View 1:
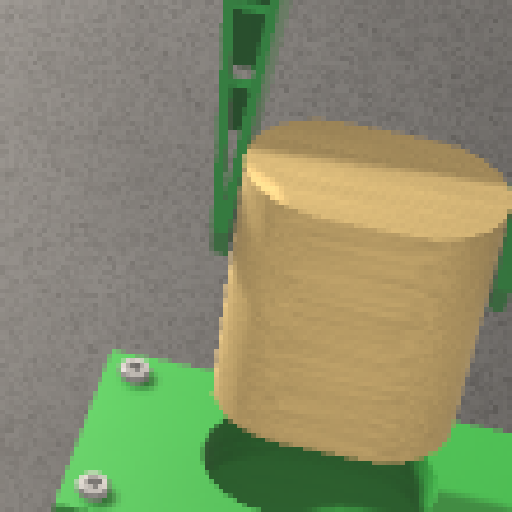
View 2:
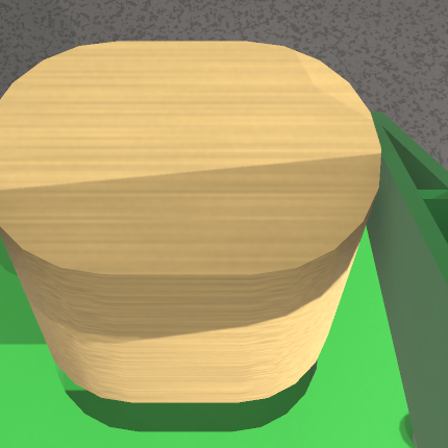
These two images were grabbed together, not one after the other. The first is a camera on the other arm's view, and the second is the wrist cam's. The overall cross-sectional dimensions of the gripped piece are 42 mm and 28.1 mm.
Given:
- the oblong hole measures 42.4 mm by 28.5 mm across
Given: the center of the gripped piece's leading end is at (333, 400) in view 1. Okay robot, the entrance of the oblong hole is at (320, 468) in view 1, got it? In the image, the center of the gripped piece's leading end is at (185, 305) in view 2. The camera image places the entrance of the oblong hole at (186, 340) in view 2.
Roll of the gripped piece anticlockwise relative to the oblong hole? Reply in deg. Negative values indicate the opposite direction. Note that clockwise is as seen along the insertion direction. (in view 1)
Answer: 0
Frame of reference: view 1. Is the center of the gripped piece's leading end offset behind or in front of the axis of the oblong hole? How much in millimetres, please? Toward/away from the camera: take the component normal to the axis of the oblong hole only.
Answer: 0 mm
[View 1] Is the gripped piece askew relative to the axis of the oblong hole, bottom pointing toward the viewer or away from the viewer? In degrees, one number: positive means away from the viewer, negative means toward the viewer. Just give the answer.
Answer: 0
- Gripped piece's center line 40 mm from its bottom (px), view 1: (373, 203)
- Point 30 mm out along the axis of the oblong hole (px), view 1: (347, 333)
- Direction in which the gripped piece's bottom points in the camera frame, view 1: [-0.11, 0.70, 0.70]
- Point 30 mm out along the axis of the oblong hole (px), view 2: (183, 264)
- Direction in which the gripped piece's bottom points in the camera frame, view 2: [0.00, 0.52, 0.85]
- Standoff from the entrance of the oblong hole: 16 mm
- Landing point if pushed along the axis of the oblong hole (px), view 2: (186, 341)
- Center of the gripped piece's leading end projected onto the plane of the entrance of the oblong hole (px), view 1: (319, 467)
